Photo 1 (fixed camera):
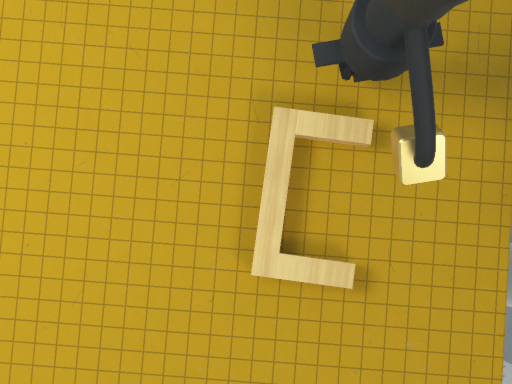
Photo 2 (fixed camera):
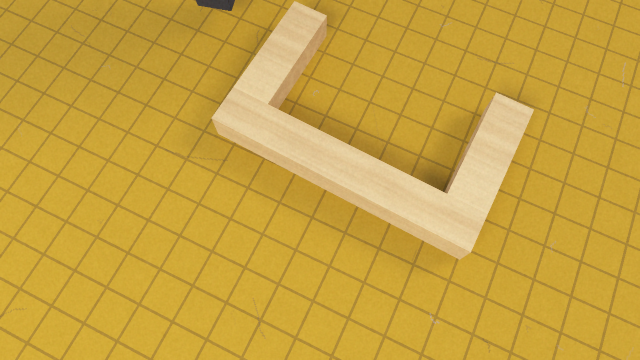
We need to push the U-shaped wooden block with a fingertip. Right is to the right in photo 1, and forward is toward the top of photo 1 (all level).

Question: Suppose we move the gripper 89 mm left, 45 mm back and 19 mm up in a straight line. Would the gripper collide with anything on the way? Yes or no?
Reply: No
